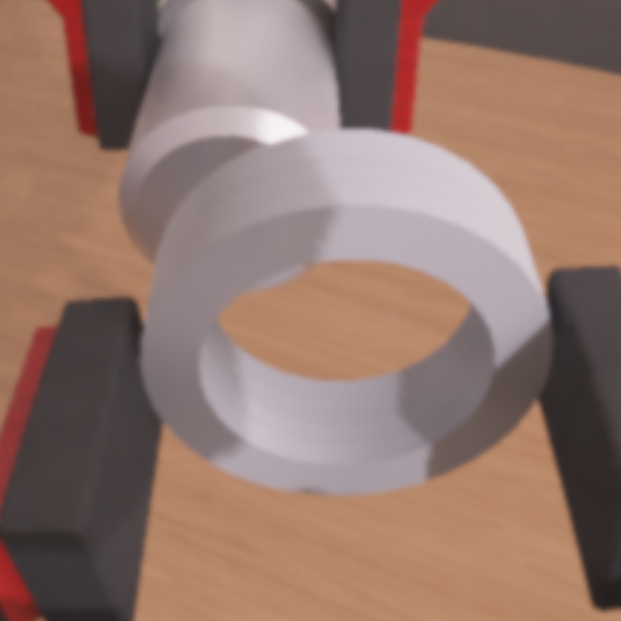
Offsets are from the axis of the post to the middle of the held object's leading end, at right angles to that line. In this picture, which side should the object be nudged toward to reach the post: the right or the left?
It should be nudged toward the left.
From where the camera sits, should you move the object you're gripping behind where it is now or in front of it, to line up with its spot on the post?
In front
